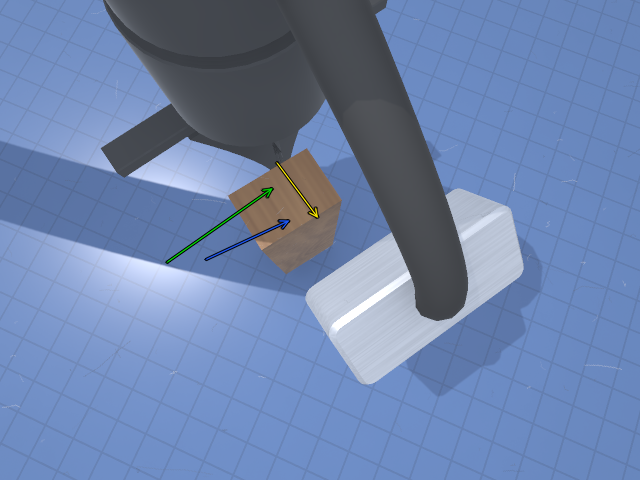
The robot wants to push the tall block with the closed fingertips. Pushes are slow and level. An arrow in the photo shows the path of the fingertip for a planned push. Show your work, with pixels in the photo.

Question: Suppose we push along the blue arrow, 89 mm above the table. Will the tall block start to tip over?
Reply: Center of mass: (293, 226)
Path: (206, 259) to (288, 221)
The push is 89 mm up, and the edge of the base is 17 mm past the center of mass.
Tipping takes table friction over about 0.2, and most tables have more.
Answer: Yes
